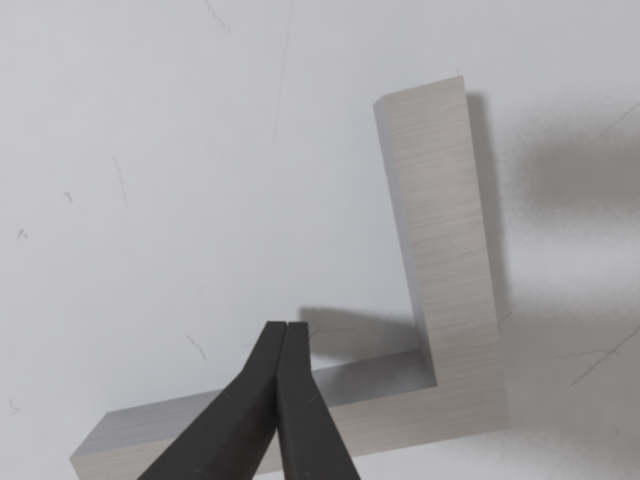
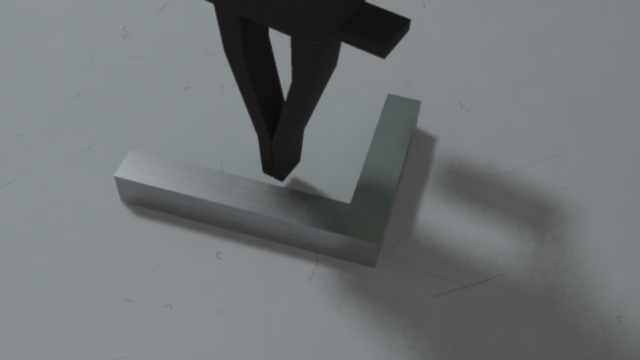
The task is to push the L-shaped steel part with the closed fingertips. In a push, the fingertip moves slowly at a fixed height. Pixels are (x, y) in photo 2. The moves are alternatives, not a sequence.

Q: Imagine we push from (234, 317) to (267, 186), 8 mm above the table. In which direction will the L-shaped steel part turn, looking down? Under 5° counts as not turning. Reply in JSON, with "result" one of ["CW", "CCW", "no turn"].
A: {"result": "CW"}

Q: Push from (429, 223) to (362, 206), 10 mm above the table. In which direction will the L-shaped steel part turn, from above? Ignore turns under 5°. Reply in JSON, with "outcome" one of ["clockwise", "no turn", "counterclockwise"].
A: {"outcome": "no turn"}

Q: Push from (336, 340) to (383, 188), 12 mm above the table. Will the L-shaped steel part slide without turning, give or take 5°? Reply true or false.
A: false

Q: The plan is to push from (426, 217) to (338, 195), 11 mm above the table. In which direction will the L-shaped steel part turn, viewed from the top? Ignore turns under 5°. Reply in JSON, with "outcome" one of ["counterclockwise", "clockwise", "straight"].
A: {"outcome": "straight"}

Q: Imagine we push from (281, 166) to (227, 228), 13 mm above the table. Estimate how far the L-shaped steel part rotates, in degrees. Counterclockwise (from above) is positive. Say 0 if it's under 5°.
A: 11

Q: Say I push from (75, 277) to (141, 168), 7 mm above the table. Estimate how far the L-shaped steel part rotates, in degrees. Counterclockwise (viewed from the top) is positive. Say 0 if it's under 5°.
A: -13
